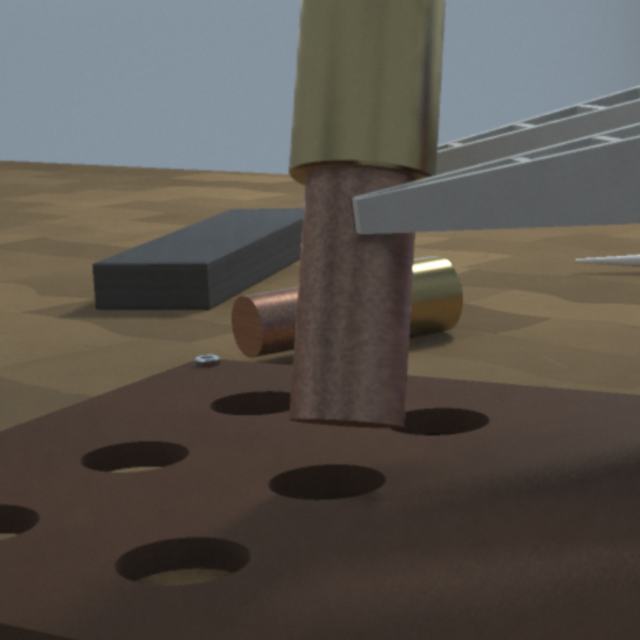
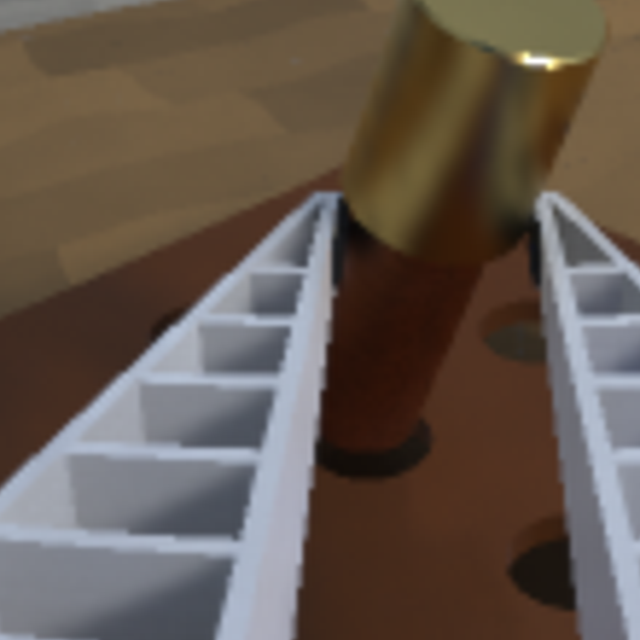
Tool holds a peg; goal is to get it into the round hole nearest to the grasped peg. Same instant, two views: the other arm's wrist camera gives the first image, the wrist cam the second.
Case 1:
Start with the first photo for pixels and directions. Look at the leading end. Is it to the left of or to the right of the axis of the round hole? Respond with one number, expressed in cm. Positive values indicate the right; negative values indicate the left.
0.35
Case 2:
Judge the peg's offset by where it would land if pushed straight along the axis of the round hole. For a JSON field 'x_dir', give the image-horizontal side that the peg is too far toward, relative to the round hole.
right
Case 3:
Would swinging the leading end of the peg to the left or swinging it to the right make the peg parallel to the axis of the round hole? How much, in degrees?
7 degrees right
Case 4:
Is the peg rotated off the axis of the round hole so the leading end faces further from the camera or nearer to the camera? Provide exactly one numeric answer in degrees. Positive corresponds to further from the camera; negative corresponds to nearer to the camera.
-18
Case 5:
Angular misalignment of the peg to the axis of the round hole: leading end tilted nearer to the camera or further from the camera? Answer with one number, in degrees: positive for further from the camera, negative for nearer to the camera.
-18
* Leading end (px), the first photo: (346, 423)
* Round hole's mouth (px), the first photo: (327, 481)
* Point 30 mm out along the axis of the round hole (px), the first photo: (316, 294)
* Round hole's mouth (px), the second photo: (369, 438)
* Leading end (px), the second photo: (355, 402)
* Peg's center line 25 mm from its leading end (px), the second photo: (403, 279)
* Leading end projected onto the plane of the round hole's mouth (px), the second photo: (358, 453)
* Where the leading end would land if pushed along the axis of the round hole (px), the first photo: (349, 481)
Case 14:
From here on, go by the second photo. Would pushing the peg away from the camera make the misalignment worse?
No
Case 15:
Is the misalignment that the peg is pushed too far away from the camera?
No
